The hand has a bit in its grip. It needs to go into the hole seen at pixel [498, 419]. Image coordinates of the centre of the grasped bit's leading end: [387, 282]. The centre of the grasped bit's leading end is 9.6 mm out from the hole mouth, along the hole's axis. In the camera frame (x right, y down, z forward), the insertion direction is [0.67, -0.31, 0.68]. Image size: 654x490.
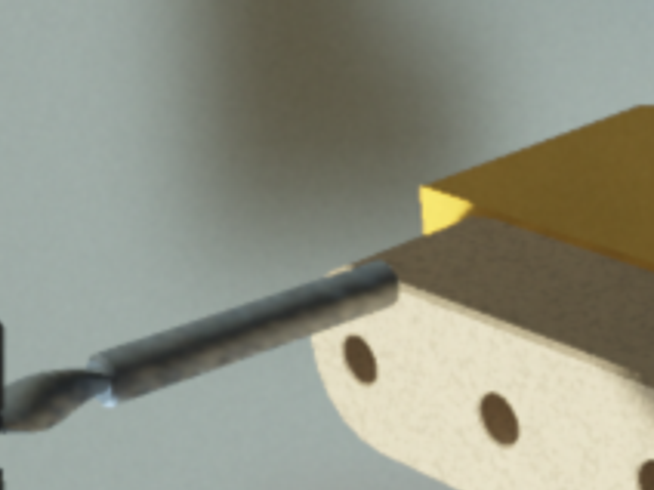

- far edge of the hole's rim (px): [482, 426]
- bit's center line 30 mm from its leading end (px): [116, 375]
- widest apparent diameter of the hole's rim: 58 px
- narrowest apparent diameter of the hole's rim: 34 px
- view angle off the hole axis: 55 degrees
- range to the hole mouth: 19.1 cm
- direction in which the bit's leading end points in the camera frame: [0.65, -0.25, 0.72]
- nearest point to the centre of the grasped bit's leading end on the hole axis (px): [426, 456]
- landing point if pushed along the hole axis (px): [461, 251]
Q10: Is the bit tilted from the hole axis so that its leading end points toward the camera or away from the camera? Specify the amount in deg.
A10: away, 3 degrees
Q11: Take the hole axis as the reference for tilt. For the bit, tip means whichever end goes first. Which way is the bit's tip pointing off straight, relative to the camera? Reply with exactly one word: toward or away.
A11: away
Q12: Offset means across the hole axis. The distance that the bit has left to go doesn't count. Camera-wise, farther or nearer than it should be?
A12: Nearer
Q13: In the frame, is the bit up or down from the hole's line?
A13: It's up from the line in the frame.
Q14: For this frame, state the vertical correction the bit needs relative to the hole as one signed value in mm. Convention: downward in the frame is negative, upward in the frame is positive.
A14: -17.1 mm
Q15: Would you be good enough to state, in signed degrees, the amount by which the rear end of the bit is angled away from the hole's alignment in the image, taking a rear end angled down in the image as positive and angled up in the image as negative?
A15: -3°
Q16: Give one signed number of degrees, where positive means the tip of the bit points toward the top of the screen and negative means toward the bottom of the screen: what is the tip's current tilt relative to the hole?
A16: -3
